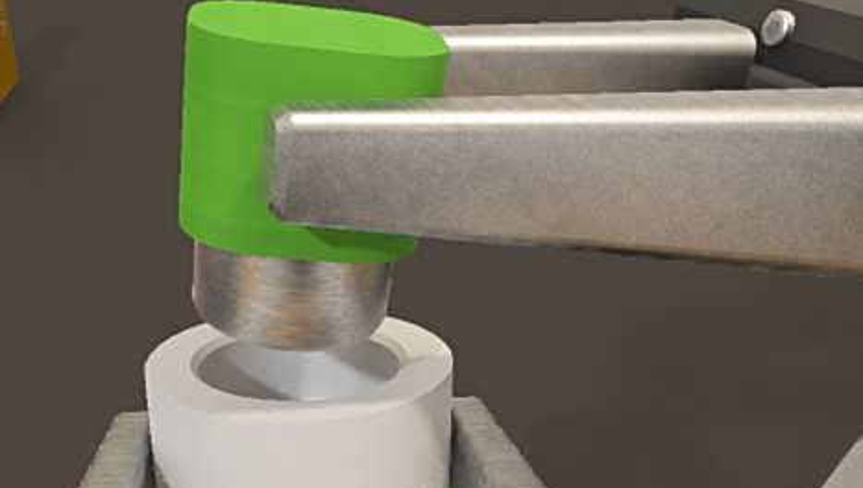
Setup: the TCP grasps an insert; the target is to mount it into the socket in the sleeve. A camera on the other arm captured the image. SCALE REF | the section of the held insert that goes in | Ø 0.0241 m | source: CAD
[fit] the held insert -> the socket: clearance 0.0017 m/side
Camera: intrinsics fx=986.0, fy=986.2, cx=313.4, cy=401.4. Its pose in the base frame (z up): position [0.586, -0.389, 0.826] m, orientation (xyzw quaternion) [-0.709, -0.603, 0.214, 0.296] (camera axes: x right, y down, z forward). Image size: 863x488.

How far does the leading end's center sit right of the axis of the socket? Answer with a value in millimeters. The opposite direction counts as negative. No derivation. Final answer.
-1.1

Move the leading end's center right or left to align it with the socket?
Right

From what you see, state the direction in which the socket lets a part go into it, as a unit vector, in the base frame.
[0.41, 0.00, -0.91]

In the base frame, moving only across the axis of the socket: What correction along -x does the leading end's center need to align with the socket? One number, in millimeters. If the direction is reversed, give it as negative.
6.7

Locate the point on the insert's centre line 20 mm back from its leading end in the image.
(305,151)

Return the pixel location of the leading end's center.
(288,309)

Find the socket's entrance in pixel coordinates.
(298,357)

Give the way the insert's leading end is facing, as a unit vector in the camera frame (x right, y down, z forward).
[-0.11, 0.86, 0.50]

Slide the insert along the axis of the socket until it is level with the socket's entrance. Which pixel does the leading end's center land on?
(291,378)

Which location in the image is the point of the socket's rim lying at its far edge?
(297,324)

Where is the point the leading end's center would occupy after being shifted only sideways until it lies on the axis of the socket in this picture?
(296,291)

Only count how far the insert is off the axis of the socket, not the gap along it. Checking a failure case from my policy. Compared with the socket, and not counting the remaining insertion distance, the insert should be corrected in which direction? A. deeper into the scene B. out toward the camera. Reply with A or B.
A

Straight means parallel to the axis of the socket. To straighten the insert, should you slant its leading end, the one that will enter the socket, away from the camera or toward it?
toward

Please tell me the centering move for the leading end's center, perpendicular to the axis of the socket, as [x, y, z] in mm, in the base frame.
[-6.7, 2.3, -3.0]

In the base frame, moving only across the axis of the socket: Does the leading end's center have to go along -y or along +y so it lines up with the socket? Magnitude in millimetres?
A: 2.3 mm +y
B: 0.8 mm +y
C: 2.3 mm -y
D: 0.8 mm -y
A

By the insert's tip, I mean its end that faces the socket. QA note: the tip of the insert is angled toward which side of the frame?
Left

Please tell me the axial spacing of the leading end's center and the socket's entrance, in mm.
9.4

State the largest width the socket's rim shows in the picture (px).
202

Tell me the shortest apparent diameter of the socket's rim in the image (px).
73
